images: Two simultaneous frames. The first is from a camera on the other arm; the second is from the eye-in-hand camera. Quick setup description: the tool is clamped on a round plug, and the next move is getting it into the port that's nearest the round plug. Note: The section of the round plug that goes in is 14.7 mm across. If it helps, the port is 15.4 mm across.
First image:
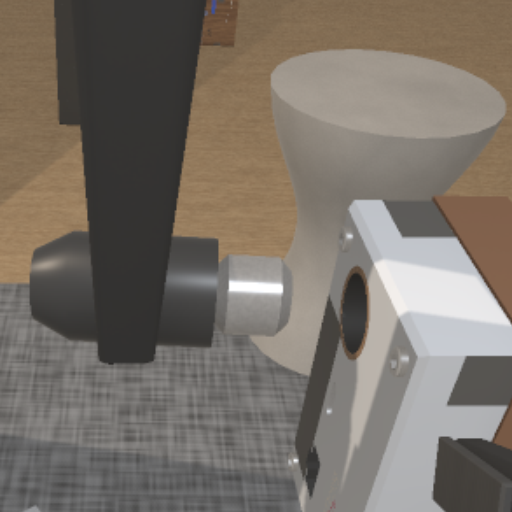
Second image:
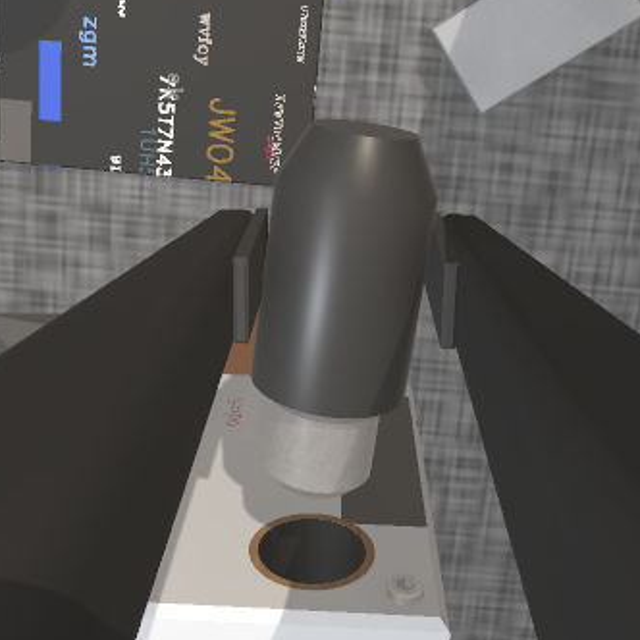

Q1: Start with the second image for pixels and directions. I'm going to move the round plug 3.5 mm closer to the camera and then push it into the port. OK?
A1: Not yet. That move goes the wrong way. Swing the round plug's back end 6° left, pivoting on its tip. Shift the round plug 3.5 mm farther from the camera. Then slide it straight in.
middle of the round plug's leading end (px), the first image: (287, 297)
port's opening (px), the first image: (354, 313)
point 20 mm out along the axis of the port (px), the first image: (251, 313)
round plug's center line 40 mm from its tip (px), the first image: (75, 286)
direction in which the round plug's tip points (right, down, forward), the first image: [1.00, 0.05, -0.01]
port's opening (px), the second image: (312, 549)
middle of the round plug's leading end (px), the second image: (313, 477)
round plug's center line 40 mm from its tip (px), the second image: (356, 189)
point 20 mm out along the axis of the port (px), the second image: (317, 421)
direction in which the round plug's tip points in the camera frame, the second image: [-0.14, 0.96, 0.24]
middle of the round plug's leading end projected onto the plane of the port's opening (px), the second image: (310, 564)
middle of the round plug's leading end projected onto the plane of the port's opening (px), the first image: (358, 298)
